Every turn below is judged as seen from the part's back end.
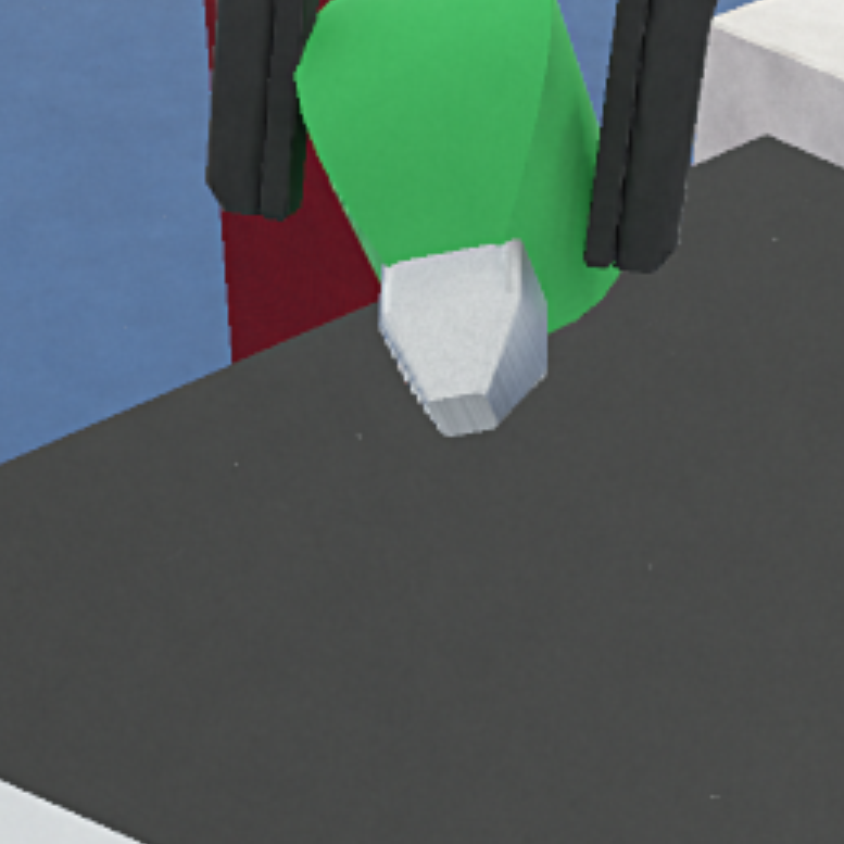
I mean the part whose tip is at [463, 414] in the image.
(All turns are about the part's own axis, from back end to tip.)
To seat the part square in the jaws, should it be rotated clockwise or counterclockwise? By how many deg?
17 degrees counterclockwise
